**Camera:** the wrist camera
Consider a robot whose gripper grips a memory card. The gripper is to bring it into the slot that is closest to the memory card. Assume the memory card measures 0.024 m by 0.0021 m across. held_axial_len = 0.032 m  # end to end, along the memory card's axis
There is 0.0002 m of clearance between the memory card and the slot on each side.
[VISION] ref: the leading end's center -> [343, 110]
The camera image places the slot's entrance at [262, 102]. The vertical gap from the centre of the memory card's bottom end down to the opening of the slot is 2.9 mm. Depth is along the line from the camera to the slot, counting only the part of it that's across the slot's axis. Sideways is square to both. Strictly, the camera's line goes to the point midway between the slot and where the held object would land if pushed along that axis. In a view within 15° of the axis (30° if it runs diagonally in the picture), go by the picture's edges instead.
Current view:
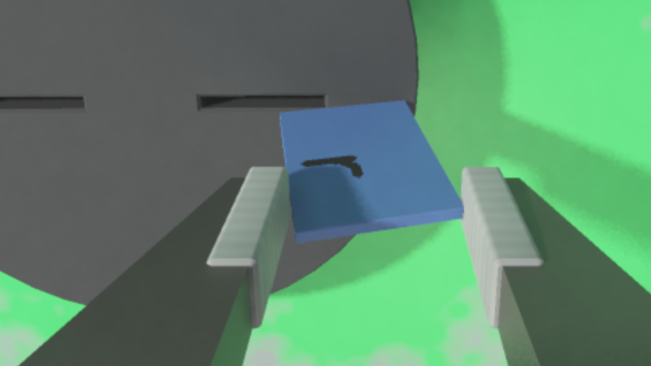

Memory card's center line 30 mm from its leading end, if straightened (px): [331, 192]
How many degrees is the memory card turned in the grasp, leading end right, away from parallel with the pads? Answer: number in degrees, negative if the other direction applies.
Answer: -12.8
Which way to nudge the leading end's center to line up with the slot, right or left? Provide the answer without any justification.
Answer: Left
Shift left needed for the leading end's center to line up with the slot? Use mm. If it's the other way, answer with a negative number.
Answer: 15.2
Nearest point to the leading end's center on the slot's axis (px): [259, 108]
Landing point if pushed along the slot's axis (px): [344, 105]
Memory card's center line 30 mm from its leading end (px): [379, 215]
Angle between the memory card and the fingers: 15.4 degrees
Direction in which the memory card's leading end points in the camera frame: [-0.22, -0.40, 0.89]
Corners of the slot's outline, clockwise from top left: [199, 97], [324, 96], [324, 108], [200, 109]
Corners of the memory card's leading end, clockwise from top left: [279, 111], [404, 99], [403, 109], [280, 121]
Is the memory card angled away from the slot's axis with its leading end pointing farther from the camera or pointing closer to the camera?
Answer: Closer
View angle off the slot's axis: 23.9 degrees
